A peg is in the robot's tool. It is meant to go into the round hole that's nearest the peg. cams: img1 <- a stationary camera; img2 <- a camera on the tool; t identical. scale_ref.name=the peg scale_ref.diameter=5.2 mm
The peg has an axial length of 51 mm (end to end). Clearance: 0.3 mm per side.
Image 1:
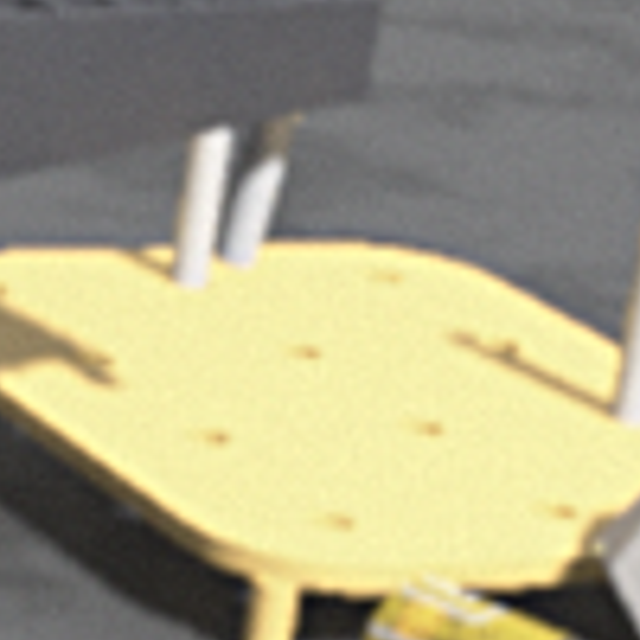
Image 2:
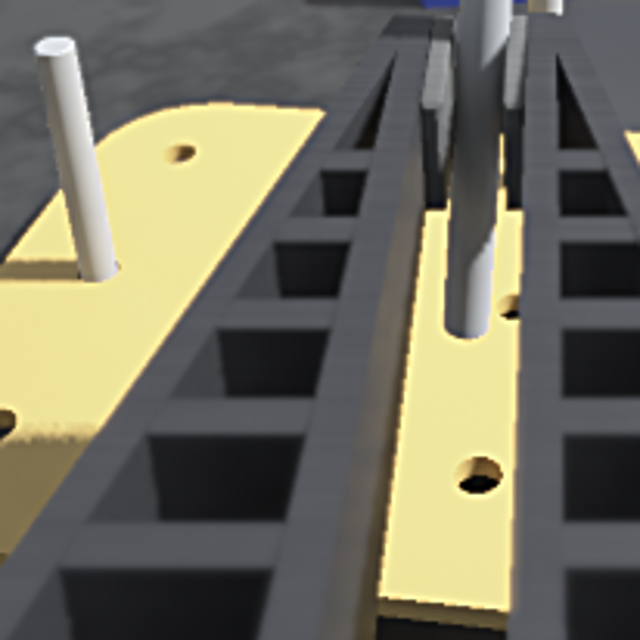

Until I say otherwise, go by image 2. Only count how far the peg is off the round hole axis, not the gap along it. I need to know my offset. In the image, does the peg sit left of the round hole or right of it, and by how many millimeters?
Left of it, 0.8 mm
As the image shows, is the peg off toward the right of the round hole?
No
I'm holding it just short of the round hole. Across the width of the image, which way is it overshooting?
To the left.
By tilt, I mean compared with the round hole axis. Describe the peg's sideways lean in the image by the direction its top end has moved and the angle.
Right, 5°
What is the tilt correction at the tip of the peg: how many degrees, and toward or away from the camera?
5° away from the camera
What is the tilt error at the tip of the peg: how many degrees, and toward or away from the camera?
5° toward the camera
